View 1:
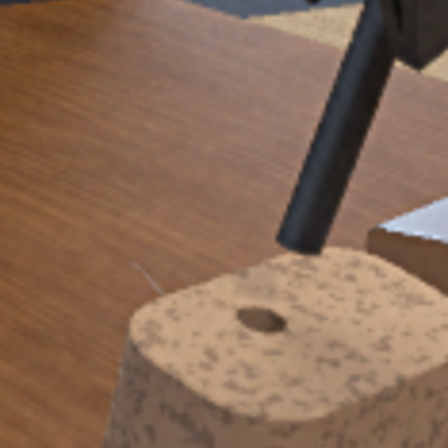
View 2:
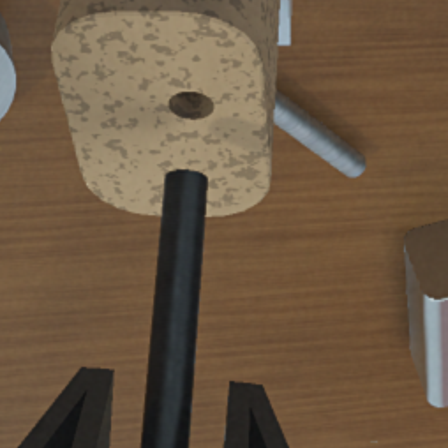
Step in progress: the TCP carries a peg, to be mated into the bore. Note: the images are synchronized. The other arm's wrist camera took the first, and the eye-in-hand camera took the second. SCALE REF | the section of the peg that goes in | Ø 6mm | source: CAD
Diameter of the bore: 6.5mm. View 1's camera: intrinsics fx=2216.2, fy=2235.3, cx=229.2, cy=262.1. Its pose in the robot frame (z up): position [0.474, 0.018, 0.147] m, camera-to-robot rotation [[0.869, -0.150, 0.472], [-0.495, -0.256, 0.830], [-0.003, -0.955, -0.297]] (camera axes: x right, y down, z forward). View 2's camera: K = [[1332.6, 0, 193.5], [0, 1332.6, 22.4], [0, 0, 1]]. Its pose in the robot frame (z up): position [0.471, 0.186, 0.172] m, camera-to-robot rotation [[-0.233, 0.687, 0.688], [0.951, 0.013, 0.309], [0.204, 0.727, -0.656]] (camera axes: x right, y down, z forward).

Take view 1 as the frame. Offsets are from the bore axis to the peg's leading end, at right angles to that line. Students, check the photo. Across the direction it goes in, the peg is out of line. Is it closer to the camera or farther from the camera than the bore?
Farther

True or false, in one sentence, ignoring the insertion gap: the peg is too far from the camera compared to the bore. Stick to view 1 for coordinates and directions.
True, it is too far from the camera.

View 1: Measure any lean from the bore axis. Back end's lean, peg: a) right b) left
a

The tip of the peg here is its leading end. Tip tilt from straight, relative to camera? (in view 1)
8° toward the camera.

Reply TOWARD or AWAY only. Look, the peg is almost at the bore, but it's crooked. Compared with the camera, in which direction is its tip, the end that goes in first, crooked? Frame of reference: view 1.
TOWARD

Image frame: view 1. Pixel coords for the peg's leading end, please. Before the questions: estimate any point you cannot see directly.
(298, 246)

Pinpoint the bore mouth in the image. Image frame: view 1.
(261, 319)

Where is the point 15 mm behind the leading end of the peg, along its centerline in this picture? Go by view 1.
(340, 136)

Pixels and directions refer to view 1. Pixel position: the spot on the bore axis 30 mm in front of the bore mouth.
(315, 102)

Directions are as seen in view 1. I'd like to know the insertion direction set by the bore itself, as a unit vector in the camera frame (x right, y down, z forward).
[-0.21, 0.86, 0.46]

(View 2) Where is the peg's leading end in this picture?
(186, 178)

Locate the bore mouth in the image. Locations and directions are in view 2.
(191, 105)

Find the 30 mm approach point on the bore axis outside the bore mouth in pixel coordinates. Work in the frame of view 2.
(171, 297)

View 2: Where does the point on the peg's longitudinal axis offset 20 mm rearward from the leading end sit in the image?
(175, 320)

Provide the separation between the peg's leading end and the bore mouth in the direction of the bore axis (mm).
9.7 mm

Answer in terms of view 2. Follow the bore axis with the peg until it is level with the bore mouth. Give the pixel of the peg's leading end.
(192, 121)

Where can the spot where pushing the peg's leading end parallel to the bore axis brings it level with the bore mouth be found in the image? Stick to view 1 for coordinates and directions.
(281, 313)

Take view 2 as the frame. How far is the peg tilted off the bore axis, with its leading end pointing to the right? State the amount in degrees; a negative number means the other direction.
-1
